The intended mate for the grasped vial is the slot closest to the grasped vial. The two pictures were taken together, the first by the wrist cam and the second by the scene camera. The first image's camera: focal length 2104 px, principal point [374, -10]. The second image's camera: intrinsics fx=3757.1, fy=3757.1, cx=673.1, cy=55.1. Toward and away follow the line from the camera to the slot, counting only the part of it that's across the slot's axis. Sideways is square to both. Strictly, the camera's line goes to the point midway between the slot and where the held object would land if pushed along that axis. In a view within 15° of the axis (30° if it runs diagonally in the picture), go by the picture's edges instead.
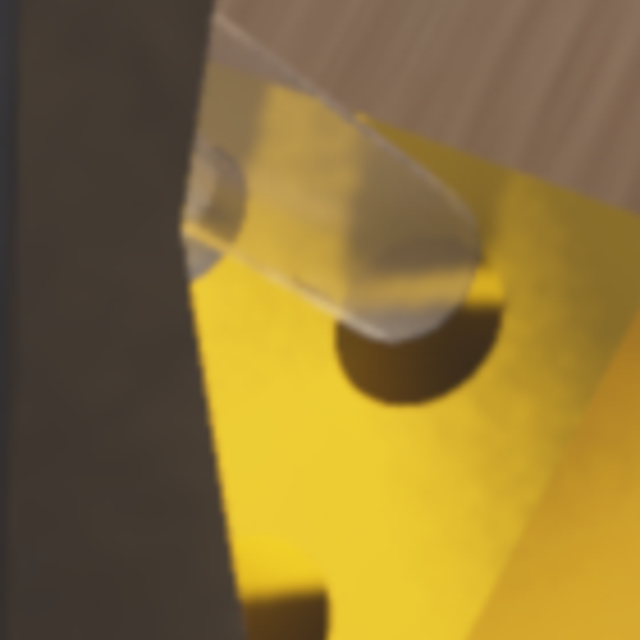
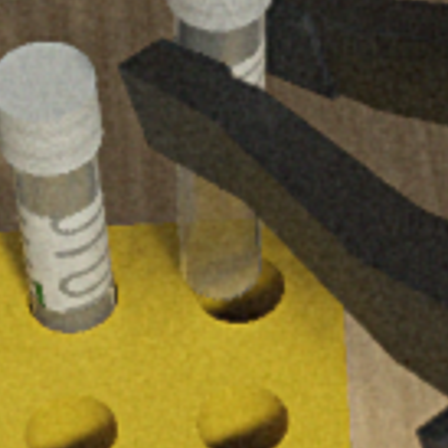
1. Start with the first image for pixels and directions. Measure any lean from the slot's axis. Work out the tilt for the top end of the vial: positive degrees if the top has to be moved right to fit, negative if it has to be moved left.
+8°
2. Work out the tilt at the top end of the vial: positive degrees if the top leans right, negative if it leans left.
-8°
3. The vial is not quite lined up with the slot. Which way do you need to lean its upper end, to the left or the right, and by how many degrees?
To the right, 8°
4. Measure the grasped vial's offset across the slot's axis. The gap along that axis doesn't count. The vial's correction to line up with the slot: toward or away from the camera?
Toward
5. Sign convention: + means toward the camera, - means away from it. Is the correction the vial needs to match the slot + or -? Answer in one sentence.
The correction is +.
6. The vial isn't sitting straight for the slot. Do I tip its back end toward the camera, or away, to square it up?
Away
